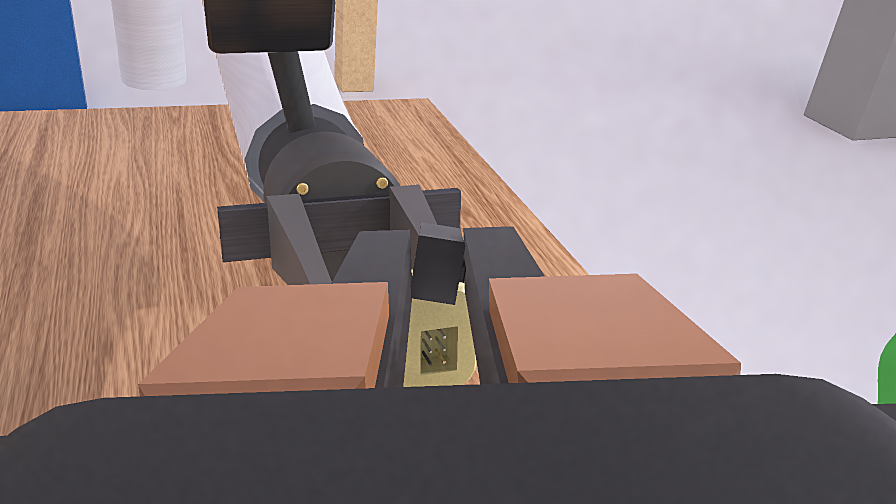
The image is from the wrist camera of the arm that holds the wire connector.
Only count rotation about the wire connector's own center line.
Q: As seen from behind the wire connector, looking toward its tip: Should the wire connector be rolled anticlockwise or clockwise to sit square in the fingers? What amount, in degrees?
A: anticlockwise, 11°

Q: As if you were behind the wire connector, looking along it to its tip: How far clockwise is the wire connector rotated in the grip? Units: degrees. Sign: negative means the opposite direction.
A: 11

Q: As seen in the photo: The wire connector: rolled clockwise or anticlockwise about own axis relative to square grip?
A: clockwise
